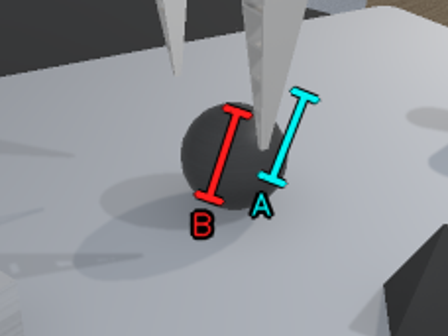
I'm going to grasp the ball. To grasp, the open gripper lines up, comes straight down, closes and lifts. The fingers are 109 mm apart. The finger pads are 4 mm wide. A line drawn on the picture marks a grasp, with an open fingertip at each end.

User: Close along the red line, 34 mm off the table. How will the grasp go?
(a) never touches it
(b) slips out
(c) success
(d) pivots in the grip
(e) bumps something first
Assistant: c
